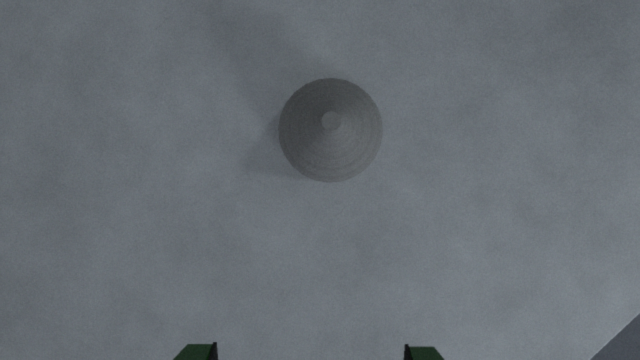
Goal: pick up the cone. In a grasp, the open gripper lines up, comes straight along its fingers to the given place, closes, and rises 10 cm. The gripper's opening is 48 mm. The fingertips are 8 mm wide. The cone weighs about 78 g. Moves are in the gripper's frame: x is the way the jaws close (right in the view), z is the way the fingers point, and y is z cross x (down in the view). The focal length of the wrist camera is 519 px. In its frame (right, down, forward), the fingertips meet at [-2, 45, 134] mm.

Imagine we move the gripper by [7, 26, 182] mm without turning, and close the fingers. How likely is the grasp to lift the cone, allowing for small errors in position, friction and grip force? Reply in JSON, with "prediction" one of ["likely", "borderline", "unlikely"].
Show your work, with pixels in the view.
Open fingertips: [291, 186] and [371, 187]
Their height above the table: 20 mm
Way in: clear.
Between the pads: nothing. They close 10 mm to the side of it.
Answer: {"prediction": "unlikely"}
